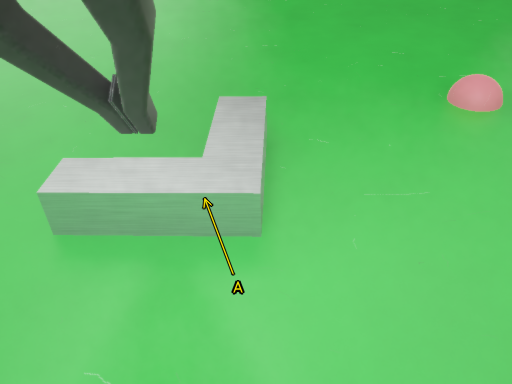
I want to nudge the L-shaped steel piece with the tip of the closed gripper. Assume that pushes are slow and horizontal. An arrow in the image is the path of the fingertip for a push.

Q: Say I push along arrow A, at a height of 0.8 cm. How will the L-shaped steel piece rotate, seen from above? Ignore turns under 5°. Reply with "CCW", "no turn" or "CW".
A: no turn

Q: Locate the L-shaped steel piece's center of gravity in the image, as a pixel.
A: [196, 171]
